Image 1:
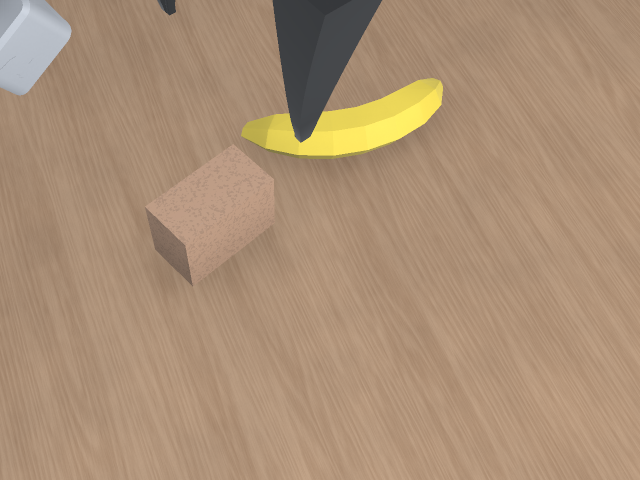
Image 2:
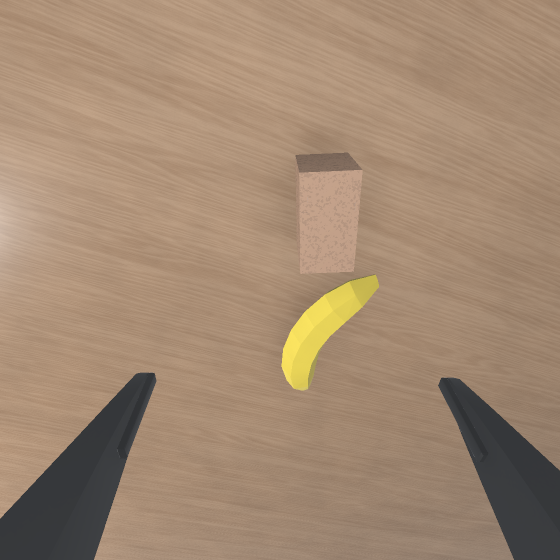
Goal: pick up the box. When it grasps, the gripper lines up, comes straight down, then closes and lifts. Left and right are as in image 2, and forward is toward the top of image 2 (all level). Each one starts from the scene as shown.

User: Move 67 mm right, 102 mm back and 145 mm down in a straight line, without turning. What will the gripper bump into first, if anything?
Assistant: The banana

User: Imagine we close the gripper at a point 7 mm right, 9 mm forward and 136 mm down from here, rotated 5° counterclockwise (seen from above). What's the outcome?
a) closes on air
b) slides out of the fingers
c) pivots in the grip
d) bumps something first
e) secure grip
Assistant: e

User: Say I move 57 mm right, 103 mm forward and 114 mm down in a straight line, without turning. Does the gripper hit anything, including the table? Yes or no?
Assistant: No

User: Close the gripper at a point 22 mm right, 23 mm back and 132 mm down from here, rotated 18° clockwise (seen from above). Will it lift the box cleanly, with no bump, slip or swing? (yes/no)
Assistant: yes

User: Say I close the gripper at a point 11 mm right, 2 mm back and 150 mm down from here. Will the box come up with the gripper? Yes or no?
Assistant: Yes

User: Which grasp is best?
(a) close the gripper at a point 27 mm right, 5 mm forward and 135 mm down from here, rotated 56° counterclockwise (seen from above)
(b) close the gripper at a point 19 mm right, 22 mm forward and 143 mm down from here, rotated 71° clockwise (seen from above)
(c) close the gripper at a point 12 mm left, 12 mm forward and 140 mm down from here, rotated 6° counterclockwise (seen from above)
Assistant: (a)

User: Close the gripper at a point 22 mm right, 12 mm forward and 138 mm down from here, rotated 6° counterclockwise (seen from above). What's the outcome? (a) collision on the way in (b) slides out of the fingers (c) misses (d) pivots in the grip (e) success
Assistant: e

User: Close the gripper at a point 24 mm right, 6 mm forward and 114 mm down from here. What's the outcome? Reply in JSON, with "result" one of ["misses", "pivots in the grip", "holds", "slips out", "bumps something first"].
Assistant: {"result": "misses"}

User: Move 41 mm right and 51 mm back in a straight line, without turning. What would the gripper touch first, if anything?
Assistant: Nothing

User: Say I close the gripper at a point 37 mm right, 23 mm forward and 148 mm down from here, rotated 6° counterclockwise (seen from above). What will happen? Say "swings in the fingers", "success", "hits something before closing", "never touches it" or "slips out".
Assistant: success
